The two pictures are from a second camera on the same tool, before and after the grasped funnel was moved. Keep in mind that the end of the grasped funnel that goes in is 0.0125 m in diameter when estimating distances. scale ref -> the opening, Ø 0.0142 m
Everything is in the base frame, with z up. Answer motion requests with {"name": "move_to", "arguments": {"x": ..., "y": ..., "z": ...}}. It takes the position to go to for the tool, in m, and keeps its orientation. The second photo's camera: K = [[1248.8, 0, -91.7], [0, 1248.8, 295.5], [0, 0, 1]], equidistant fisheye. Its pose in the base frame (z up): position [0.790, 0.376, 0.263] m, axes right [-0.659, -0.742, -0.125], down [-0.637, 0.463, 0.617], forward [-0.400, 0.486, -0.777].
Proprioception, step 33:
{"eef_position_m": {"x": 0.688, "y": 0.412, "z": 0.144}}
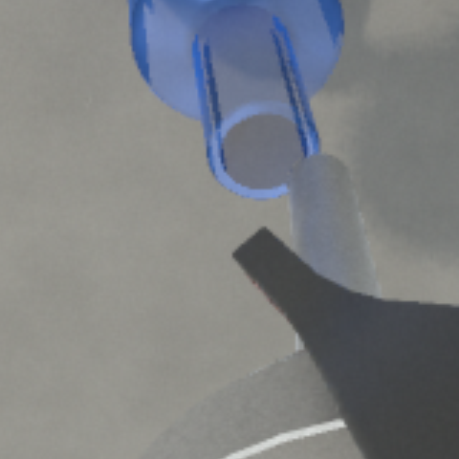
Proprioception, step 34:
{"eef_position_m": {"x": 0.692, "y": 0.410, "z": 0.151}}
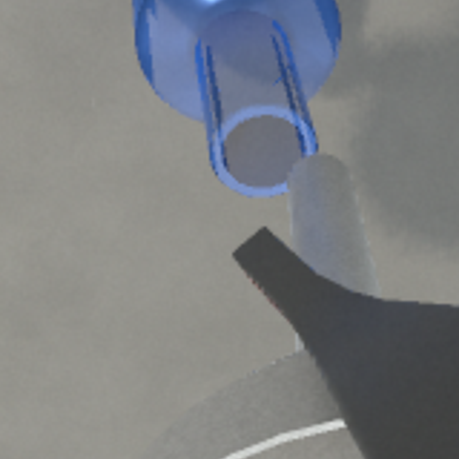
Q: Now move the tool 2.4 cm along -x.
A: {"name": "move_to", "arguments": {"x": 0.668, "y": 0.410, "z": 0.151}}
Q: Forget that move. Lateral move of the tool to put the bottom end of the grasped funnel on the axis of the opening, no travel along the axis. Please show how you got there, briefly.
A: Now at {"x": 0.692, "y": 0.410, "z": 0.151}
Move by {"x": 0.000, "y": 0.008, "z": 0.000}
x: 0.692 + 0.000 = 0.692
y: 0.410 + 0.008 = 0.418
z: 0.151 + 0.000 = 0.151
=> {"name": "move_to", "arguments": {"x": 0.692, "y": 0.418, "z": 0.151}}
